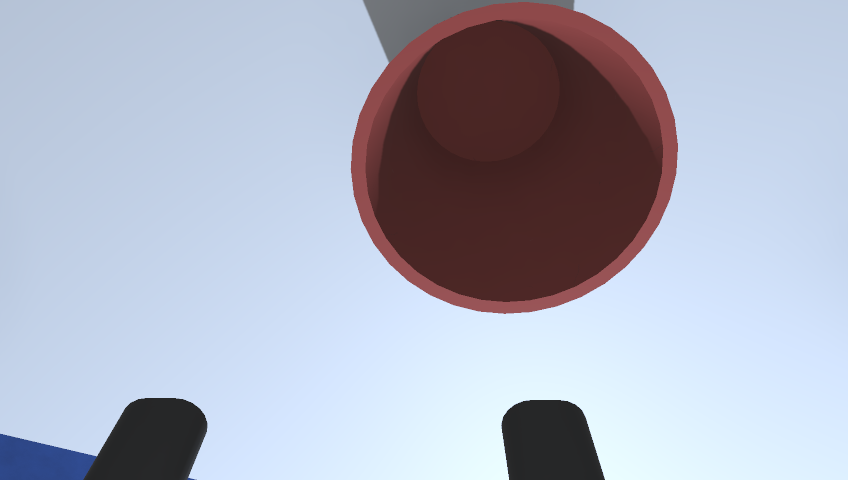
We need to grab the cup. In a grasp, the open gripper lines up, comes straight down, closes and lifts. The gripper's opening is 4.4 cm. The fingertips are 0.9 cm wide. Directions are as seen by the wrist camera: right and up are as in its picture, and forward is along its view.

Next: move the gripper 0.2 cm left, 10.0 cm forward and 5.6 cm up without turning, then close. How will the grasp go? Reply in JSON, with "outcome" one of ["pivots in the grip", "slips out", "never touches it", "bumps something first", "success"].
{"outcome": "success"}

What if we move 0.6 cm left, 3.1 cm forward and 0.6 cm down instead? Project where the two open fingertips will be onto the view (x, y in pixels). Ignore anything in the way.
(223, 415) and (454, 416)
